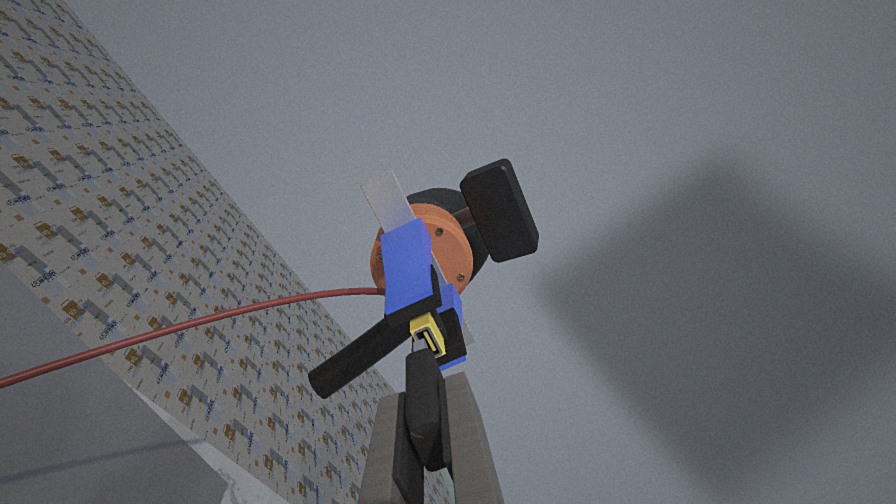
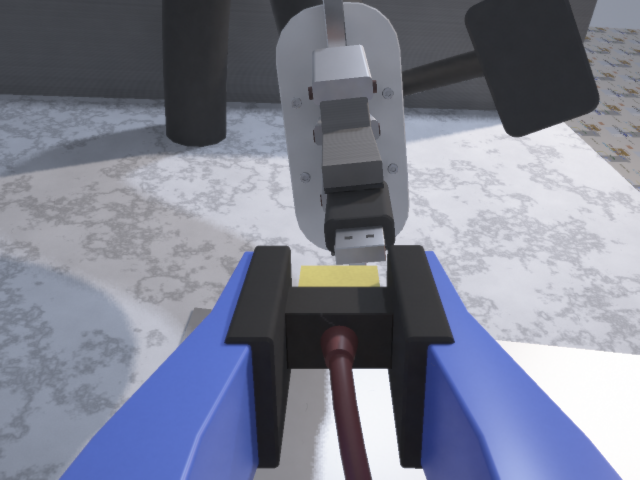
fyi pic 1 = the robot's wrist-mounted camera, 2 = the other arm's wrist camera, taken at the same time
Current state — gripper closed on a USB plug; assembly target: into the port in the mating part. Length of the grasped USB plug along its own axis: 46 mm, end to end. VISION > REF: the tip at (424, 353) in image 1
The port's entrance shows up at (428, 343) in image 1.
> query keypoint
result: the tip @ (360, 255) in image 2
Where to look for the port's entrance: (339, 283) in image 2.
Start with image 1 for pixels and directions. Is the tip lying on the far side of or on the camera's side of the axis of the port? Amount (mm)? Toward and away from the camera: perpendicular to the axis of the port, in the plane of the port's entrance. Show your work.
Image 1: tip at (424, 353), port at (428, 343)
Image 2: tip at (360, 255), port at (339, 283)
Let g be the gap along the axis, d the offset away from image 1's camera, and s the offset to the right in image 1
s ≈ -1.8 mm
In image 1 it looks 3.5 mm out along the axis: 0.51 g + 0.86 d + 0.01 s = 3.5
In image 2 it looks 6.6 mm out along the axis: 0.44 g - 0.34 d + 0.83 s = 6.6
Solving: g = 14.8 mm, d = -4.7 mm
Answer: 4.7 mm to the camera's side
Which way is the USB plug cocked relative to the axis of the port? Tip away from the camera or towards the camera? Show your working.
If it were straight, the USB plug would be seen about 32° from end-on
It's seen about 31° from end-on
Its tail end leans 32 - 31 = 1° towards the camera, so its tip points away from the camera
Answer: Away
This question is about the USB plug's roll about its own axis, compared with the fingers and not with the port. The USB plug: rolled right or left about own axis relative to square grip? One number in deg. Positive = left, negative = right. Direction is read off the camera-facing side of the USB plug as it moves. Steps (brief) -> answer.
Across its tip, its midline runs from (418, 355) to (429, 351)
Square in the fingers, that would run from (418, 355) to (429, 351)
So it's rolled about 0°
Answer: 0
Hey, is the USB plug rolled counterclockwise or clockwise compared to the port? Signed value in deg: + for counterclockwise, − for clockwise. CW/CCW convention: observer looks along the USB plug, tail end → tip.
-5
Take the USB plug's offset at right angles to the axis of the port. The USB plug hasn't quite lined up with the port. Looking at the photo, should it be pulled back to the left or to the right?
It should be pulled back to the right.
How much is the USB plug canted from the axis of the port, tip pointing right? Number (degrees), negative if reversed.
-1
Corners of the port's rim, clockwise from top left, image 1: (415, 333), (427, 328), (440, 353), (428, 358)
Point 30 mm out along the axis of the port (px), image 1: (431, 390)
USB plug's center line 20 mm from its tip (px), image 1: (427, 385)
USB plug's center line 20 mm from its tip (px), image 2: (359, 223)
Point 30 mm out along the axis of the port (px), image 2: (338, 232)
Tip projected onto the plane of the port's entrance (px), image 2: (362, 282)
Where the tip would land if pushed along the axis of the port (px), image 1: (423, 333)
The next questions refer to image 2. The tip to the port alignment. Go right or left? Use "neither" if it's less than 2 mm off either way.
Left
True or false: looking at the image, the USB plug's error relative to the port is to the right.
True
